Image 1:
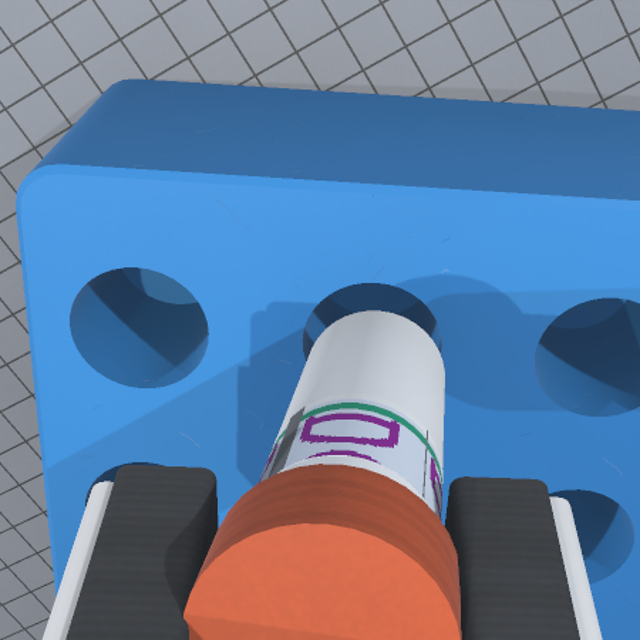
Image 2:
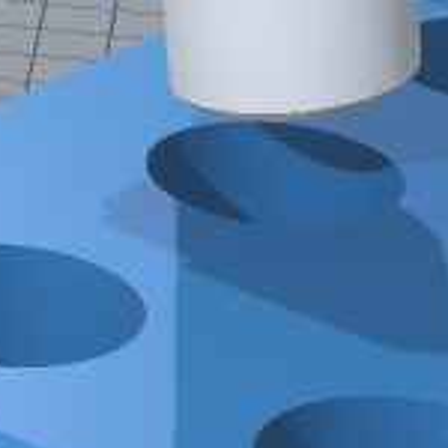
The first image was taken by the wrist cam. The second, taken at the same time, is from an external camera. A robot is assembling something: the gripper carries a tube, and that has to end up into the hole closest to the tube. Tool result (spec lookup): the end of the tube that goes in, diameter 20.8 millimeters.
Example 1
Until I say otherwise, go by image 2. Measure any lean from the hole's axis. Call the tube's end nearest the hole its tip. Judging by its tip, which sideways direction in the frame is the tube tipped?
Right

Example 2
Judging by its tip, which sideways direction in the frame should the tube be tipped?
Left

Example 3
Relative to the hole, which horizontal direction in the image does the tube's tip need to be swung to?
Left

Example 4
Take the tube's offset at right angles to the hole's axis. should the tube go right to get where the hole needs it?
no

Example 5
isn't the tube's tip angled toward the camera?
yes

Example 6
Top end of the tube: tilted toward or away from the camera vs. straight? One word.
away

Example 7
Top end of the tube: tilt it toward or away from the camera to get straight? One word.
toward
